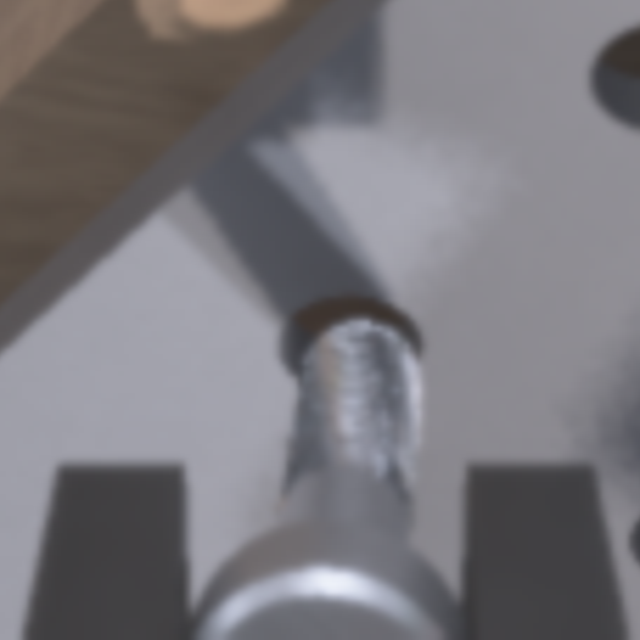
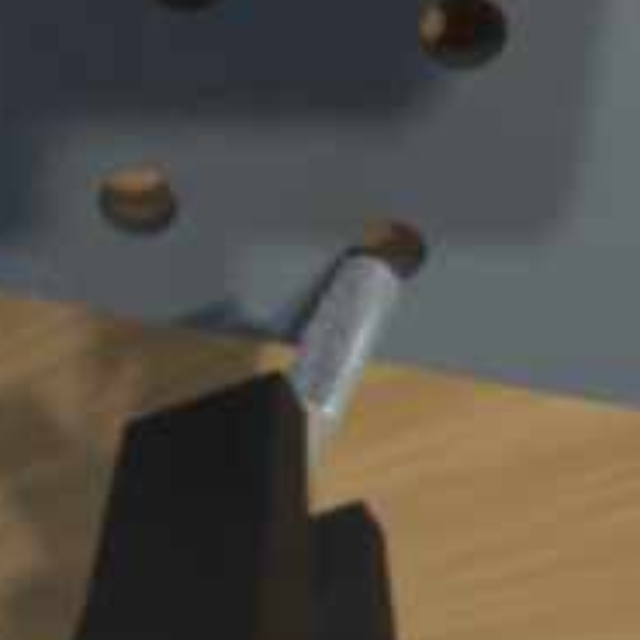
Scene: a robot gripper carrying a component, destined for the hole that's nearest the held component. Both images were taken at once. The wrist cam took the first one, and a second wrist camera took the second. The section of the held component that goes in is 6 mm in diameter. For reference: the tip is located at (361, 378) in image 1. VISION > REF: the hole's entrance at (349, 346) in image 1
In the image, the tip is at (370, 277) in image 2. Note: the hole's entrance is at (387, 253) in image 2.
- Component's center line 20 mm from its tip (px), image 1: (339, 573)
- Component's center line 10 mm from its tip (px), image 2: (328, 362)
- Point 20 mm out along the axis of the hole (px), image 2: (401, 398)
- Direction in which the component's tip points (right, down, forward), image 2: [0.41, -0.74, 0.53]
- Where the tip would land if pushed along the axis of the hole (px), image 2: (368, 255)
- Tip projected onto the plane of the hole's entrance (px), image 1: (360, 322)
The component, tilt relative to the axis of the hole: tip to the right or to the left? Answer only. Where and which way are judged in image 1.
Right
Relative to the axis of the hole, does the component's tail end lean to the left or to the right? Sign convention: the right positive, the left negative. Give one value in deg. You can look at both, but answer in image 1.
-3
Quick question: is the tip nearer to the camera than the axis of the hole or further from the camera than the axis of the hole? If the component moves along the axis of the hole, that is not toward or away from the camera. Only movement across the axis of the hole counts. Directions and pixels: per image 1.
Nearer
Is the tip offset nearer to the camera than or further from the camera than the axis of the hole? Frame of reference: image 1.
Nearer
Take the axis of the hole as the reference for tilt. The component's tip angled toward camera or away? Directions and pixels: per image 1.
away
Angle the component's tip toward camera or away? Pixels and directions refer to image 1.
toward
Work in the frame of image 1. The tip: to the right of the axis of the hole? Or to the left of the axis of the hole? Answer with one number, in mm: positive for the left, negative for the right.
-1
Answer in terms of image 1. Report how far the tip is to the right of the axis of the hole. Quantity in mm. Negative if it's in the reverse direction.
+1
